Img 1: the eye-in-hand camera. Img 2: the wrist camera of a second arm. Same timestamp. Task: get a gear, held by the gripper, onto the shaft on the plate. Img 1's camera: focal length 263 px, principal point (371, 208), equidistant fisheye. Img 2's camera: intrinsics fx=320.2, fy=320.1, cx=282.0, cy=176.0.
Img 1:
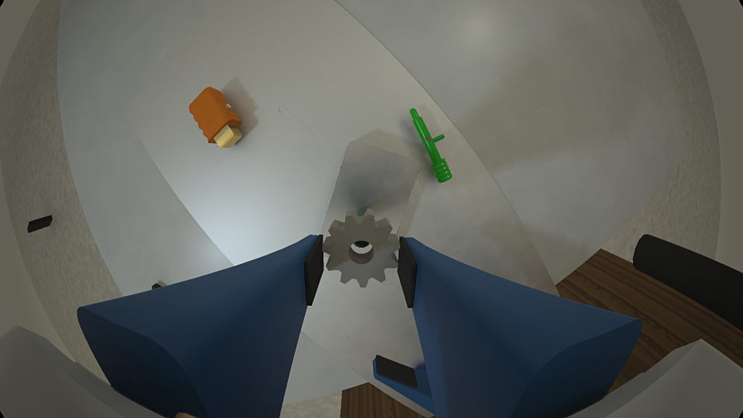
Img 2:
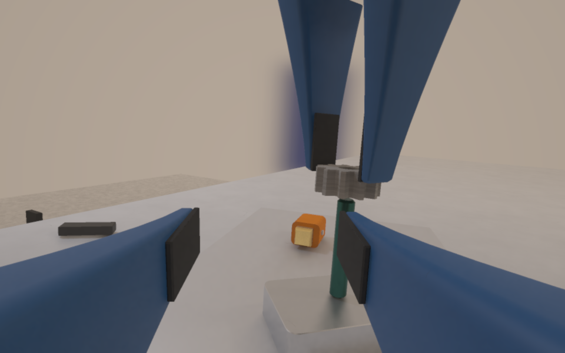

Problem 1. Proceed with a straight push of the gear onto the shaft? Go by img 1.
No. Move the gear 0.6 mm toward the viewer. Then guide it straight on.
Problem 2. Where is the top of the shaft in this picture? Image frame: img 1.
(361, 239)
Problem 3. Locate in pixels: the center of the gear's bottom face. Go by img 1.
(361, 242)
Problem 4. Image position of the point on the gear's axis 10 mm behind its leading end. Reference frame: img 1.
(361, 249)
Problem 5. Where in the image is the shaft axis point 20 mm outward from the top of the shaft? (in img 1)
(361, 253)
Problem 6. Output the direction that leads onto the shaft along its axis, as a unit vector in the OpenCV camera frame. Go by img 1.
[-0.03, -0.19, 0.98]
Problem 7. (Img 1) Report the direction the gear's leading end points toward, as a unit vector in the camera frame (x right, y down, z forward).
[-0.03, -0.19, 0.98]
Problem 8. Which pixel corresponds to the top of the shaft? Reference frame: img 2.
(346, 199)
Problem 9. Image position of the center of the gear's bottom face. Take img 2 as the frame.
(346, 192)
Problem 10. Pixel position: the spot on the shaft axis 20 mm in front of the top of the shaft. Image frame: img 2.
(349, 162)
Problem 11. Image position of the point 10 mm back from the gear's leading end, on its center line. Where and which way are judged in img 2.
(348, 174)
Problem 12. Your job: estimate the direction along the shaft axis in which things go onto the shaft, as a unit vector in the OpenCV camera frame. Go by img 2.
[-0.06, 0.99, 0.15]
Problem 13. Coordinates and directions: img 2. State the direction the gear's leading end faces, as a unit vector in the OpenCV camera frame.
[-0.06, 0.99, 0.15]
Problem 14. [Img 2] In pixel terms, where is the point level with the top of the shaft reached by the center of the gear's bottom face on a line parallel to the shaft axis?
(345, 199)
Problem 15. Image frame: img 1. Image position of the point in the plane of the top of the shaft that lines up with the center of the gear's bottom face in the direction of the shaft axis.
(361, 240)
